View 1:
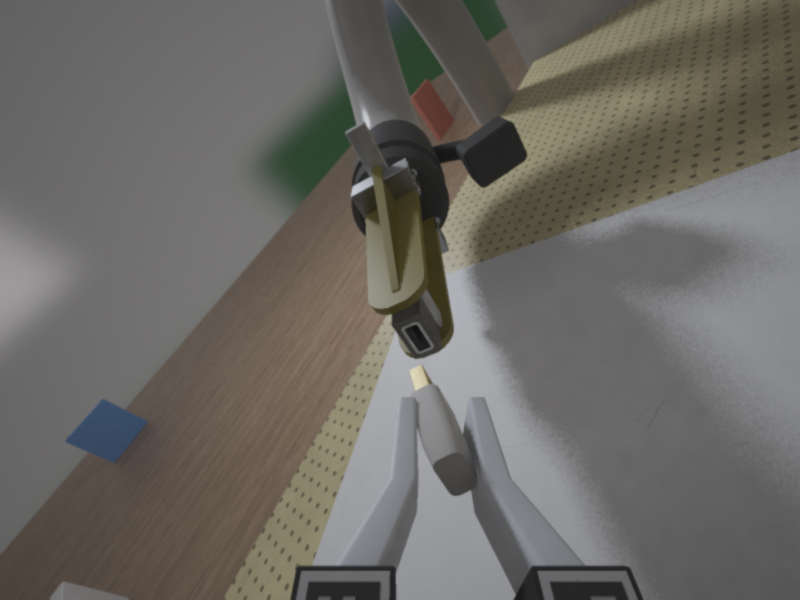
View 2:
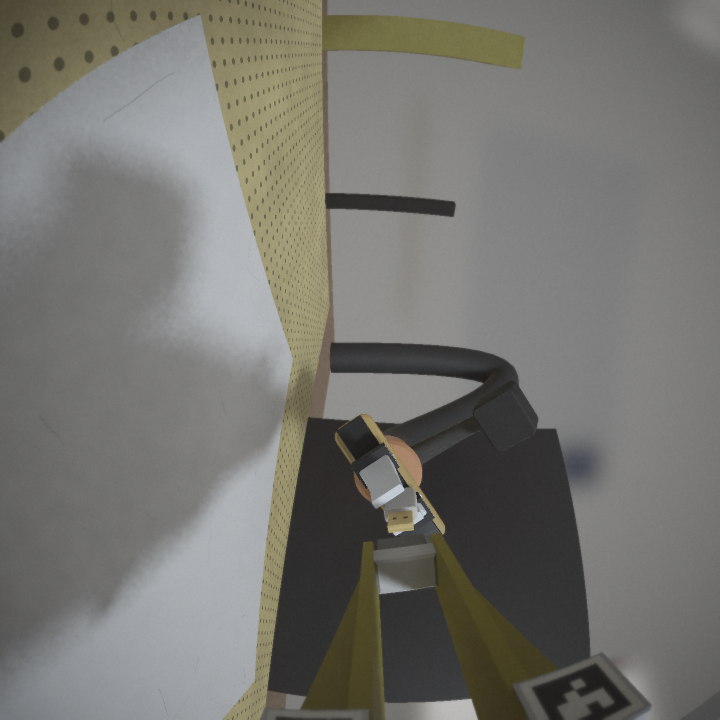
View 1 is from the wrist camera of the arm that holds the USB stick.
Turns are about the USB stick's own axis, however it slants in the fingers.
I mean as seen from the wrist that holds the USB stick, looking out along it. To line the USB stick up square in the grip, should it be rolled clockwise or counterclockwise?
clockwise

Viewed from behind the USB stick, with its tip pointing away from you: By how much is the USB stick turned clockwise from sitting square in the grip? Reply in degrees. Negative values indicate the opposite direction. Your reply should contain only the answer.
-26.4

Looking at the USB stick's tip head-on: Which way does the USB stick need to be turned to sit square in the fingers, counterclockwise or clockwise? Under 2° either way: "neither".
counterclockwise

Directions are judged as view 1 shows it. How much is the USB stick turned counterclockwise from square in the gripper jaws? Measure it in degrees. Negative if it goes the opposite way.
26.4
